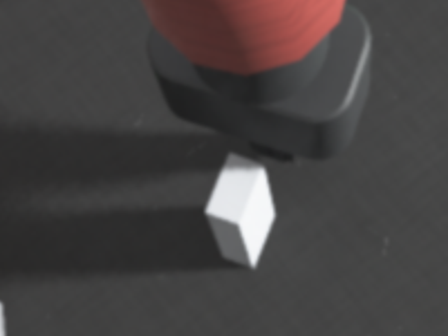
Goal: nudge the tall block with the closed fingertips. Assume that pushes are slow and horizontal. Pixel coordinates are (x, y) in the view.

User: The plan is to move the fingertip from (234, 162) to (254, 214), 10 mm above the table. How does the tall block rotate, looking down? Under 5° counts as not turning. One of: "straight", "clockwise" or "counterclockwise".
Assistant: clockwise

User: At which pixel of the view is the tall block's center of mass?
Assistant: (242, 213)

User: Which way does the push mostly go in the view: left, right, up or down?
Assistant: down
